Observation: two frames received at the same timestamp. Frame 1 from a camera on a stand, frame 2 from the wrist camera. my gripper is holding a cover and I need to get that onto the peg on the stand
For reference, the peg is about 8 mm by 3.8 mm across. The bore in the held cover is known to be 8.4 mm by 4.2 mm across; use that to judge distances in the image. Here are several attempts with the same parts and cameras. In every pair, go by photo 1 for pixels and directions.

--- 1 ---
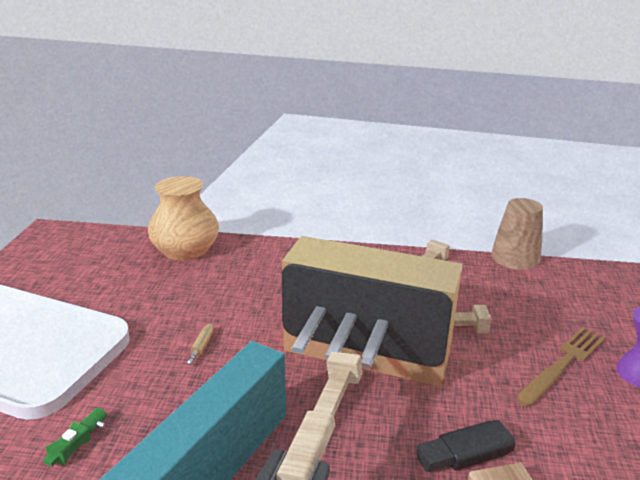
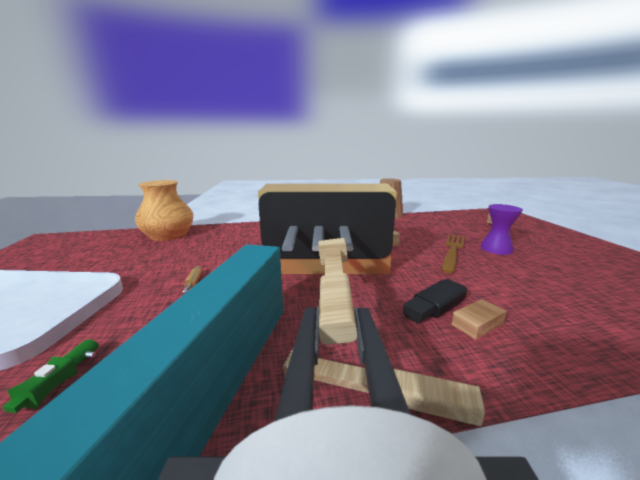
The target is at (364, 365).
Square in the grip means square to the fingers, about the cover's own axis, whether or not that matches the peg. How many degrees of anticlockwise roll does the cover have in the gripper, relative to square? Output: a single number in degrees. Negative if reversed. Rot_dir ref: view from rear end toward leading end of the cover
8

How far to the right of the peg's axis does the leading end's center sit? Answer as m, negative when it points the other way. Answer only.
-0.011
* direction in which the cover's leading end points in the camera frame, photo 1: [0.32, -0.46, 0.83]

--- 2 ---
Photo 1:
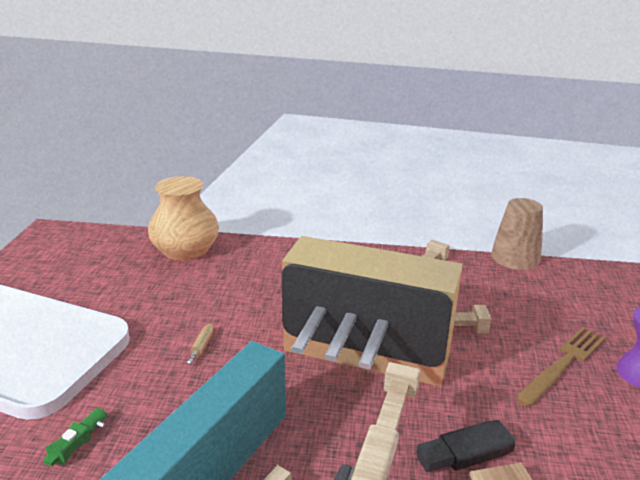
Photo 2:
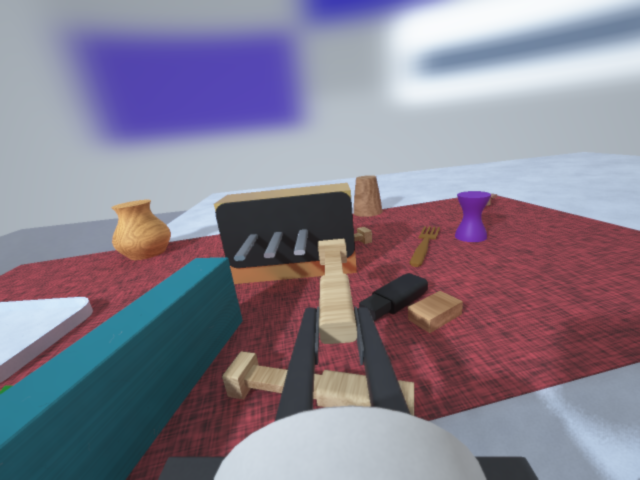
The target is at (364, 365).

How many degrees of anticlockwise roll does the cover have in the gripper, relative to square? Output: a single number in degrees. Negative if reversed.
6

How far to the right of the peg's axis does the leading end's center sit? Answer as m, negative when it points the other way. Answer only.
0.024
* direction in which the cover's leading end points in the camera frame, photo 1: [0.32, -0.46, 0.83]

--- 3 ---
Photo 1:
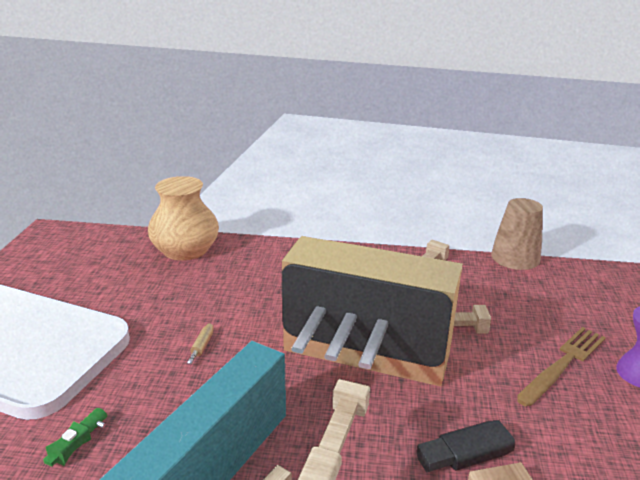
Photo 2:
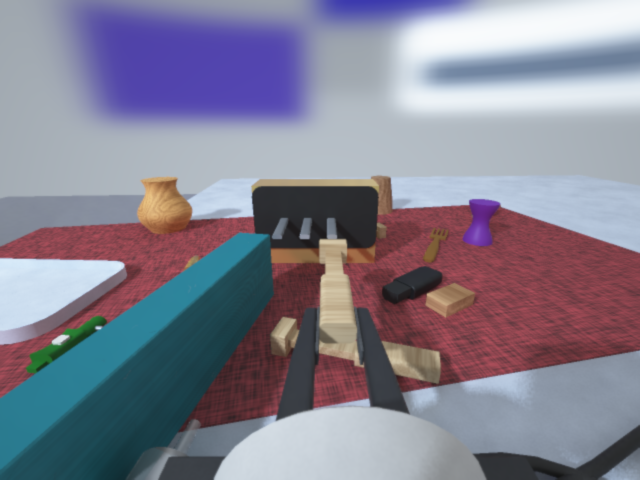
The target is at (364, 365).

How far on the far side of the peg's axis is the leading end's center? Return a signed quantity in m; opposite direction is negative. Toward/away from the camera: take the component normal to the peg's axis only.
0.000

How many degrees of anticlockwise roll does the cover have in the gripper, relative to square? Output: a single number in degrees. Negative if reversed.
0

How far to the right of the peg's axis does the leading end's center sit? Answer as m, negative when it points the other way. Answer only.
0.000
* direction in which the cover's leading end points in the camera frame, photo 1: [0.32, -0.46, 0.83]

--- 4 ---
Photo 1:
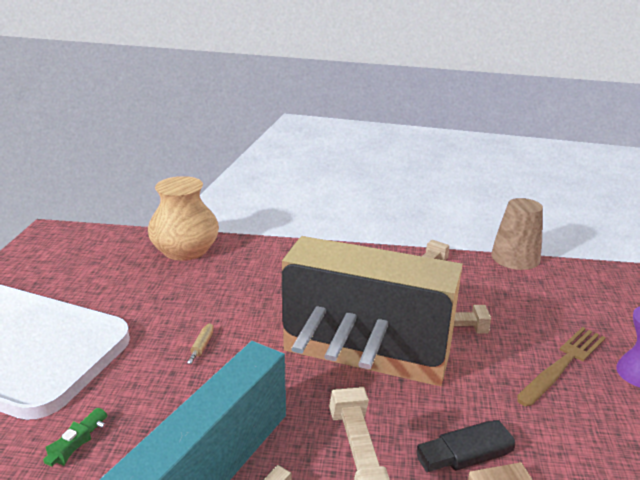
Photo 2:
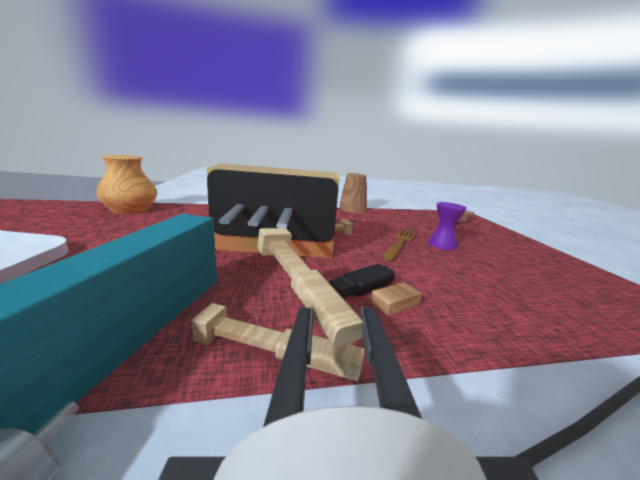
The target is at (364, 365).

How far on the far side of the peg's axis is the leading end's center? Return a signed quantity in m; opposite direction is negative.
-0.001

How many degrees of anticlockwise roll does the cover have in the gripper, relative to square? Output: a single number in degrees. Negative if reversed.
-13

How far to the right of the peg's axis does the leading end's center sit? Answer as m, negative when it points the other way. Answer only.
-0.003
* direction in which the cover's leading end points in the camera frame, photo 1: [-0.20, -0.58, 0.79]

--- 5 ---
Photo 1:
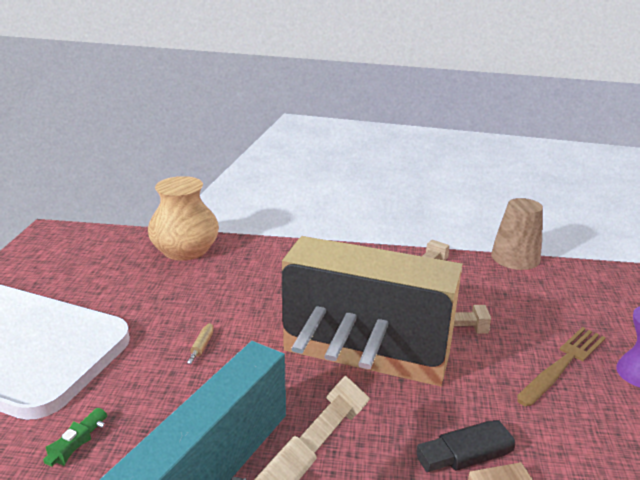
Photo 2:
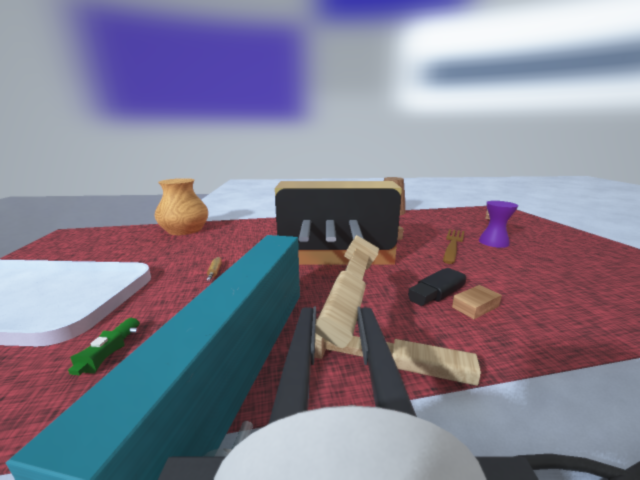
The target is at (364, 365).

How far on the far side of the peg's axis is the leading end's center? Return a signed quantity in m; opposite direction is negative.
-0.002

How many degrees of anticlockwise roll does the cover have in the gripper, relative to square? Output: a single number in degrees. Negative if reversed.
-28
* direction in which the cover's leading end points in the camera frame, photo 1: [0.55, -0.40, 0.74]
